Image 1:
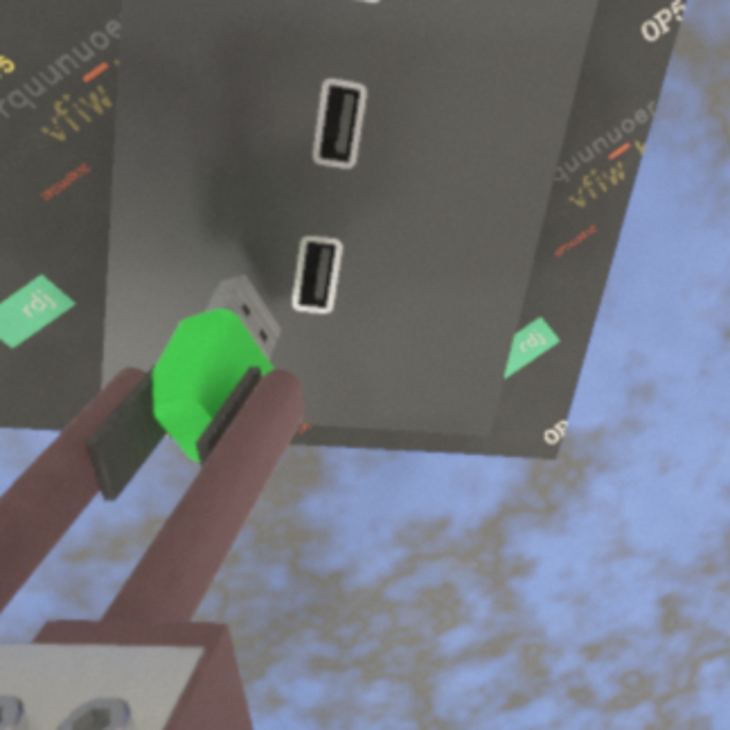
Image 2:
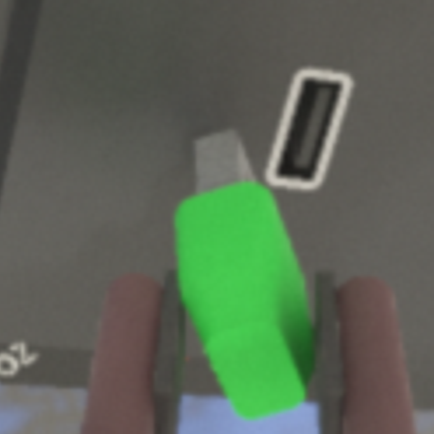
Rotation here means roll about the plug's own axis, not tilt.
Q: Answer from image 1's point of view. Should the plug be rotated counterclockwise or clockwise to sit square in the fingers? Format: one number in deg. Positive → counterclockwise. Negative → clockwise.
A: -17.8

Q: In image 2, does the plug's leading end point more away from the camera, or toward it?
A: away

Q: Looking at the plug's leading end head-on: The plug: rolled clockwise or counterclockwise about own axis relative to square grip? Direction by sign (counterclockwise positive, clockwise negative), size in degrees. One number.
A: -17.8

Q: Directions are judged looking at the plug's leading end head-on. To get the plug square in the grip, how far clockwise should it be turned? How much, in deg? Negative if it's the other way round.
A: -17.8

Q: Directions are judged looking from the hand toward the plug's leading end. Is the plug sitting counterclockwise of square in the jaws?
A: yes

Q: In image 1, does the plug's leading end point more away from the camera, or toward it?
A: away
